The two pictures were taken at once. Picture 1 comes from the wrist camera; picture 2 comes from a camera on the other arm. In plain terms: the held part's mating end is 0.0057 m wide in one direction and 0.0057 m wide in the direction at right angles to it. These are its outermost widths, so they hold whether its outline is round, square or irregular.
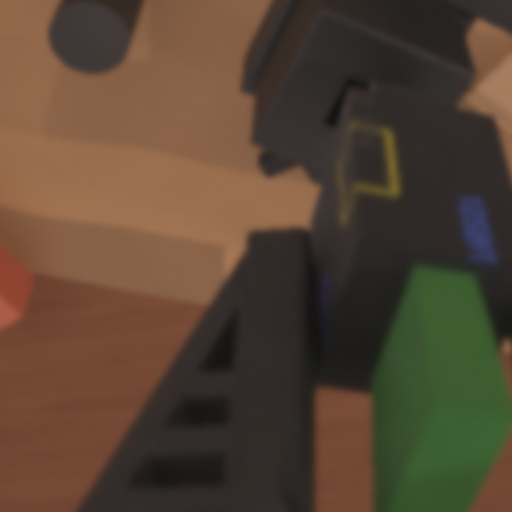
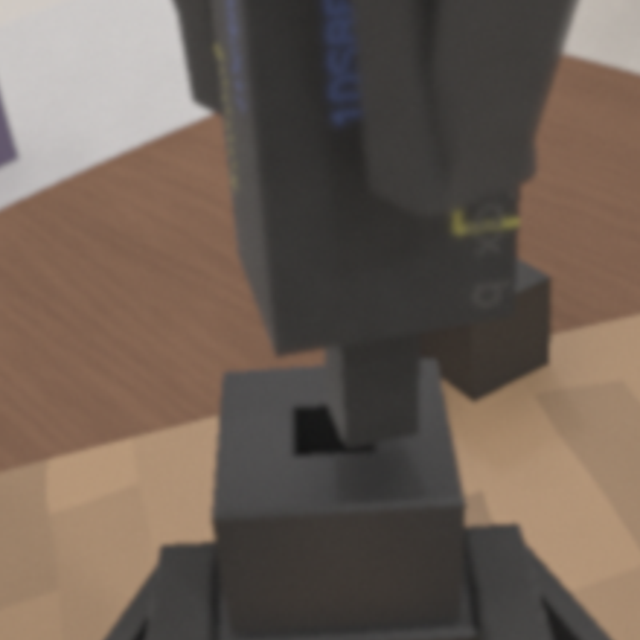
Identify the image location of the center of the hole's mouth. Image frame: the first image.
(361, 111)
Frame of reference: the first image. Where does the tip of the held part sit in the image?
(392, 106)
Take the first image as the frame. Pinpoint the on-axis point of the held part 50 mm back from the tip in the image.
(438, 465)
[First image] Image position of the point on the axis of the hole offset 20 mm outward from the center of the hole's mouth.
(370, 218)
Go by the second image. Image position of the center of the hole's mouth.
(333, 428)
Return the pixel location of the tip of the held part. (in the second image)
(372, 420)
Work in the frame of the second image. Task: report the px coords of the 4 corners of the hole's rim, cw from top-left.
(292, 406), (371, 401), (377, 451), (293, 457)
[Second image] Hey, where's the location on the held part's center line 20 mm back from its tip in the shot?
(364, 182)
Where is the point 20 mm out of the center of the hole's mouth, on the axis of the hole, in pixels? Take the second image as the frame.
(319, 201)
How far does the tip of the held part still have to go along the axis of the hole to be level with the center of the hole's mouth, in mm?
2.2 mm
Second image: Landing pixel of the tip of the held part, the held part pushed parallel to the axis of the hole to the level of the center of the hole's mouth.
(373, 442)
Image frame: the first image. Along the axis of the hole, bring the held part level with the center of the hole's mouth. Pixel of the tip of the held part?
(390, 96)
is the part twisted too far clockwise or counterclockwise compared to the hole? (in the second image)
counterclockwise
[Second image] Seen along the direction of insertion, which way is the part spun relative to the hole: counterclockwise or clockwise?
It's spun counterclockwise.
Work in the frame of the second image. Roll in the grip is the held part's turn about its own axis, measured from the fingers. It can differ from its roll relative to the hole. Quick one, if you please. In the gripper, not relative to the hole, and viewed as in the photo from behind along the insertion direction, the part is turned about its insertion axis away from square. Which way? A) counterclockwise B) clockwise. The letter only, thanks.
B
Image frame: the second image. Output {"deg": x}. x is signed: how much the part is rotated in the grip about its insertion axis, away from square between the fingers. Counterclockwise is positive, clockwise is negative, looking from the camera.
{"deg": -19.5}
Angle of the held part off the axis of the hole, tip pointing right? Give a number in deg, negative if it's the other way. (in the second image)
0.0
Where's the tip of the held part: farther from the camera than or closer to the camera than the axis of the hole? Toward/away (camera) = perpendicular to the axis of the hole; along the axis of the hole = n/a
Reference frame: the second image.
closer
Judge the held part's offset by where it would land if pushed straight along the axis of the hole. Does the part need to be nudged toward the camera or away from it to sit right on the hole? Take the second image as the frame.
Away from it
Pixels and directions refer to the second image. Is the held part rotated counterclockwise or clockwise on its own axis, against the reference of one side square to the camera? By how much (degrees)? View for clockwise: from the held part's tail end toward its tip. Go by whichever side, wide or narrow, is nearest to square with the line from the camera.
counterclockwise, 14.8°
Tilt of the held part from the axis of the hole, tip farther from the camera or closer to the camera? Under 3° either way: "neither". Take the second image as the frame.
neither
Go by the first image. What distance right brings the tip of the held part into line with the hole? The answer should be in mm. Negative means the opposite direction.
-3.3
